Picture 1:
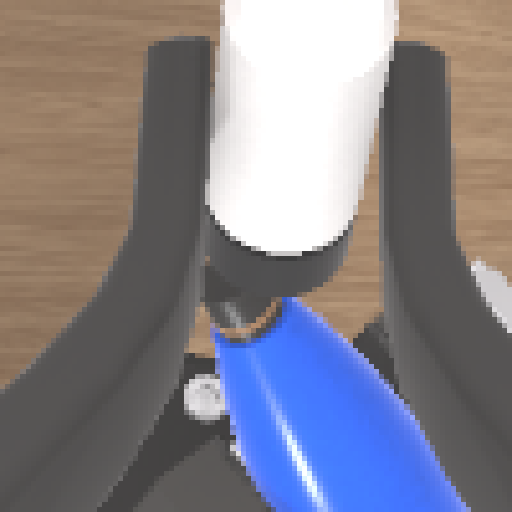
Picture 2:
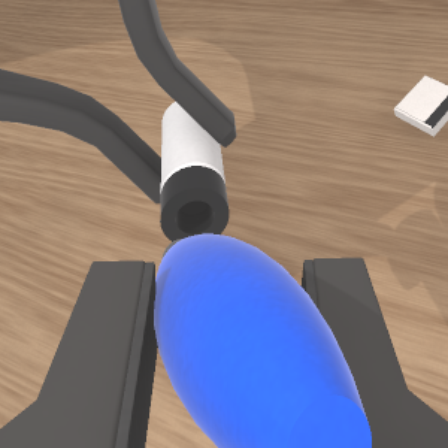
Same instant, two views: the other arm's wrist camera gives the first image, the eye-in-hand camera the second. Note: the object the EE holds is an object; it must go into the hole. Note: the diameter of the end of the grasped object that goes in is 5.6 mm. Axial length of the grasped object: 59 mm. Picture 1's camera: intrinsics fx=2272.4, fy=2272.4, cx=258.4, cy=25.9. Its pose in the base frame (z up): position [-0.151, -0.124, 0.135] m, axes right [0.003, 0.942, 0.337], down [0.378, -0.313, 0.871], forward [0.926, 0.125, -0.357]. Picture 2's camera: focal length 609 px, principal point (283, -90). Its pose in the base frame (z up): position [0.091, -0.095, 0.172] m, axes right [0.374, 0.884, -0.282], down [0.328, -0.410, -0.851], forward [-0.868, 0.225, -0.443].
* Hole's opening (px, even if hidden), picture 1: (274, 230)
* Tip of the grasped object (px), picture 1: (226, 275)
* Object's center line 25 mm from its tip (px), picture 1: (342, 468)
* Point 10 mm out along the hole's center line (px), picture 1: (264, 293)
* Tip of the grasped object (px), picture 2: (179, 258)
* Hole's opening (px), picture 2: (195, 217)
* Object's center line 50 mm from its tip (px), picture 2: (287, 396)
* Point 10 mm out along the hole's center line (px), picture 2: (197, 264)
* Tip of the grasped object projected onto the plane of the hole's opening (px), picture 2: (178, 228)
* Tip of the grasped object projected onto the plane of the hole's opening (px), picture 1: (232, 234)
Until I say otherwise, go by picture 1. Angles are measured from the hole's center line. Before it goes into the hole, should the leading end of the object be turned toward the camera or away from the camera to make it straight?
toward
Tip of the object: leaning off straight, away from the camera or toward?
Away
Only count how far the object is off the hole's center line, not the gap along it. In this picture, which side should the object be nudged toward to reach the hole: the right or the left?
It should be nudged toward the right.
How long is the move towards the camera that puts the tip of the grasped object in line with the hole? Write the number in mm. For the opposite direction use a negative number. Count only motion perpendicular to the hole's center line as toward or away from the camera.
-0.8
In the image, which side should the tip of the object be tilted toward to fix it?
Right
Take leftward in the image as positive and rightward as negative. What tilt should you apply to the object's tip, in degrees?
-29°
